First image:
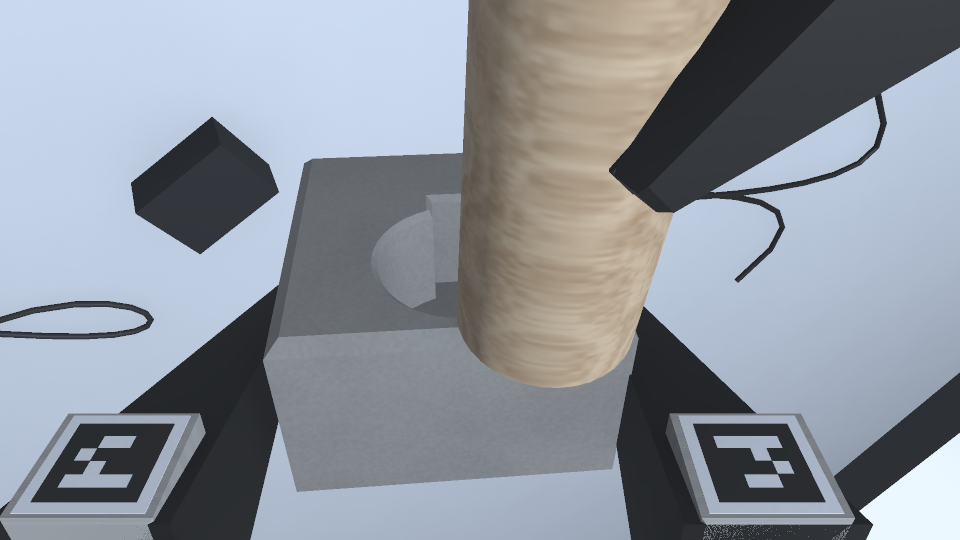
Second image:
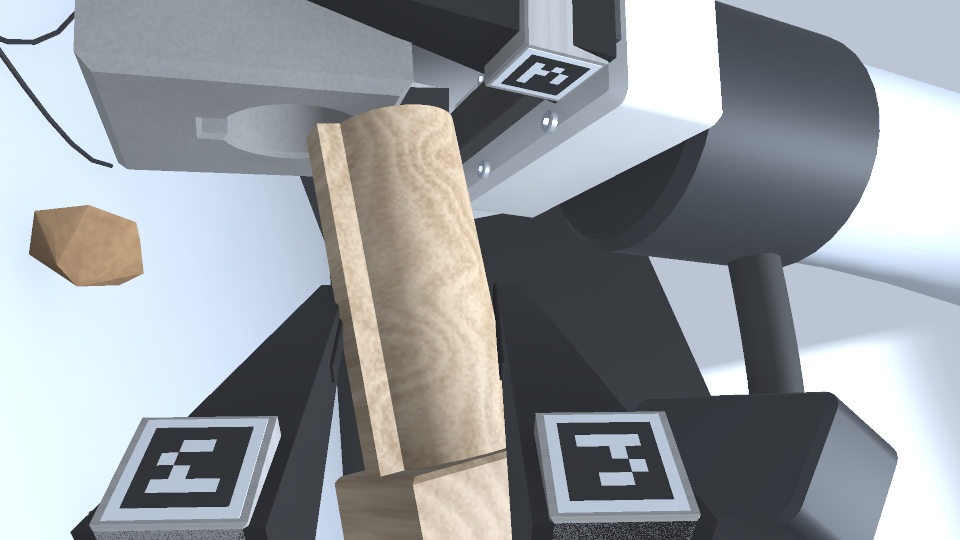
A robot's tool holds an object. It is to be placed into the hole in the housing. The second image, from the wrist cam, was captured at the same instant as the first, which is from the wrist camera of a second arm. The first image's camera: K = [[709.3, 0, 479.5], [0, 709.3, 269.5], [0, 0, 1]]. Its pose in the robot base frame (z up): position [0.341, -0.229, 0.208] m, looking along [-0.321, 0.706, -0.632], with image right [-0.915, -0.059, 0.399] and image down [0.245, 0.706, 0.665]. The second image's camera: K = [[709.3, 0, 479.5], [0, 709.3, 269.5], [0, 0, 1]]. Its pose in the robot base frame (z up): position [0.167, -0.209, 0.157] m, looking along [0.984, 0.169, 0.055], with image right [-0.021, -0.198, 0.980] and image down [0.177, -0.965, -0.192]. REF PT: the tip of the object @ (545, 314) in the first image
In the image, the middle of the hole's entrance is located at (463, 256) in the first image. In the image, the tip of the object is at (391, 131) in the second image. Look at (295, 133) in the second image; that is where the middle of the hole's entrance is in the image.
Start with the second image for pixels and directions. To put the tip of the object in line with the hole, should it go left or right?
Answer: Left

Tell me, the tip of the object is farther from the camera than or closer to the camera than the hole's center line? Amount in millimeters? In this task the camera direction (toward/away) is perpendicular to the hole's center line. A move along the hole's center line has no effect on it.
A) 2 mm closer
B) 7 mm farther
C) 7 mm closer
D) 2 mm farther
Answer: C

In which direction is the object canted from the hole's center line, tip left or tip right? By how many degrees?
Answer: Left, 8°

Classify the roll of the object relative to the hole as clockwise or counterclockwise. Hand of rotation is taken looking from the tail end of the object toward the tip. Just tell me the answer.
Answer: Clockwise

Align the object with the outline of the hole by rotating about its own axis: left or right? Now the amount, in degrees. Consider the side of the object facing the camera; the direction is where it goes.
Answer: Left, 11°
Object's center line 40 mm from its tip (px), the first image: (590, 53)
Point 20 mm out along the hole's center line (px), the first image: (462, 145)
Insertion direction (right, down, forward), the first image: [-0.01, 0.78, 0.62]
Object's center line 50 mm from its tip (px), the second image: (440, 380)
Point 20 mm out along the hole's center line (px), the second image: (298, 228)
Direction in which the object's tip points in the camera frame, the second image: [-0.21, -0.97, 0.16]
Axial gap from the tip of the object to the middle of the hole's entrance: 2 mm
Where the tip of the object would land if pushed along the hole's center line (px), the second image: (390, 120)
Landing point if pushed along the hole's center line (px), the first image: (544, 326)
